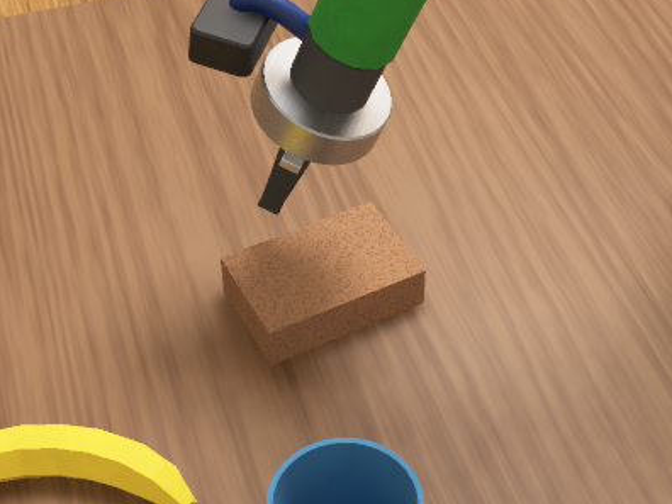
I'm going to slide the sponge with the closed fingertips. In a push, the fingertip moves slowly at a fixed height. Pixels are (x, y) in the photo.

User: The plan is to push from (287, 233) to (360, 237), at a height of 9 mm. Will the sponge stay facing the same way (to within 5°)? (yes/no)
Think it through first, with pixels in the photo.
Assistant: In the photo, it goes mostly right.
The center of mass is at (322, 280). Projected to the push's height, it's at (322, 286).
The push's line passes above the center of mass.
Pushing right, above the center of mass, turns it clockwise.
Answer: no
